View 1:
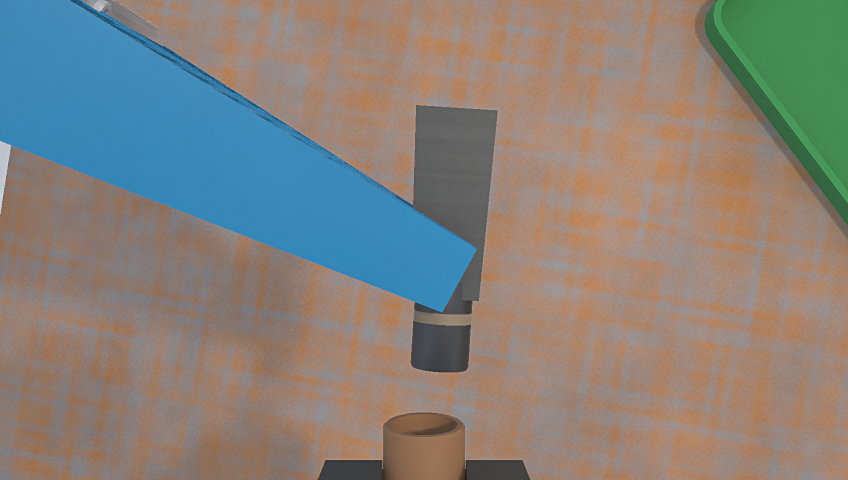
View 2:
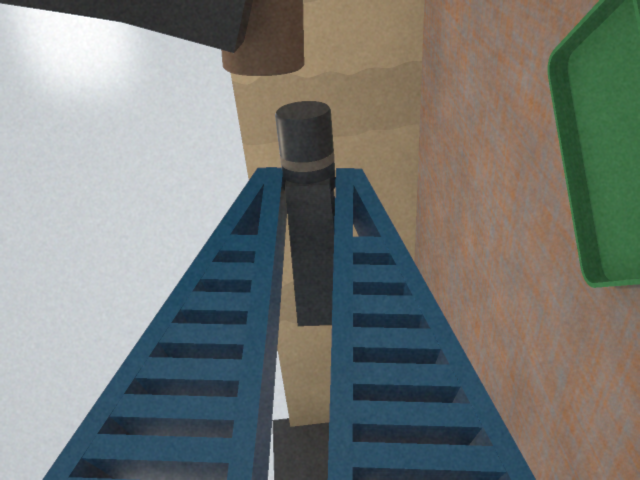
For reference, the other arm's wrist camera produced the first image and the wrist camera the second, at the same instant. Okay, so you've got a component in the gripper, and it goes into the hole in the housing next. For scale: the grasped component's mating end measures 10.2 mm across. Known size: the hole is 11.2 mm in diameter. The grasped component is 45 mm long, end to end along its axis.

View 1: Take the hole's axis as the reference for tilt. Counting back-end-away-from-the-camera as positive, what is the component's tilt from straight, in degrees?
4 degrees
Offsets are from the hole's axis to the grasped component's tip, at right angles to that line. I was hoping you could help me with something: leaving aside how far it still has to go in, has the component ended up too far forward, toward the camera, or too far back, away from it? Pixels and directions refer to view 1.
back
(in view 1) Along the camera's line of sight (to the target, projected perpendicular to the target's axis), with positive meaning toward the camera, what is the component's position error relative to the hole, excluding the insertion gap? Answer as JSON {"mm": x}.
{"mm": -6.3}
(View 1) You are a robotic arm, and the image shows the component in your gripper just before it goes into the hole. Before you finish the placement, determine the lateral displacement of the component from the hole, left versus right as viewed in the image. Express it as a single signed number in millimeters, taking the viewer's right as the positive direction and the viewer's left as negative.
+2.6 mm
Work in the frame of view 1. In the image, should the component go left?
Yes
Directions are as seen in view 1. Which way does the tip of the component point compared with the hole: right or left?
Left
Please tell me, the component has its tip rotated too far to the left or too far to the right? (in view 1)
Too far to the left.
